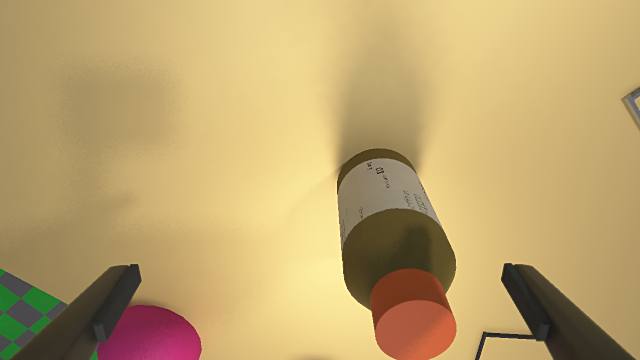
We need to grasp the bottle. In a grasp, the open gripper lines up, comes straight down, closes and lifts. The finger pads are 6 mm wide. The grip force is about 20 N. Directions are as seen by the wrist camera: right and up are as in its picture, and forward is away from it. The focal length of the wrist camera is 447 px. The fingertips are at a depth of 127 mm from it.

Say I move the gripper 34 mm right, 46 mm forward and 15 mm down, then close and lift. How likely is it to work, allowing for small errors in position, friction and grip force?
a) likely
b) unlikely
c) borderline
a

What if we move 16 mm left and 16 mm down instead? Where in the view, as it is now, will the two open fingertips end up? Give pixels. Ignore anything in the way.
[85, 329] and [446, 328]

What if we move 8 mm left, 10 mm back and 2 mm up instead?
[93, 271] and [484, 270]

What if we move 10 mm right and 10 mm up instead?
[175, 236] and [536, 235]

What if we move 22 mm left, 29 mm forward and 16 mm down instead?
[112, 300] and [406, 299]

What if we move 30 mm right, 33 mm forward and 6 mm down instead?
[260, 269] and [548, 268]

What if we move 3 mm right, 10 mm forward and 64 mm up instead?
[164, 58] and [499, 57]

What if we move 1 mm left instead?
[138, 271] and [499, 270]
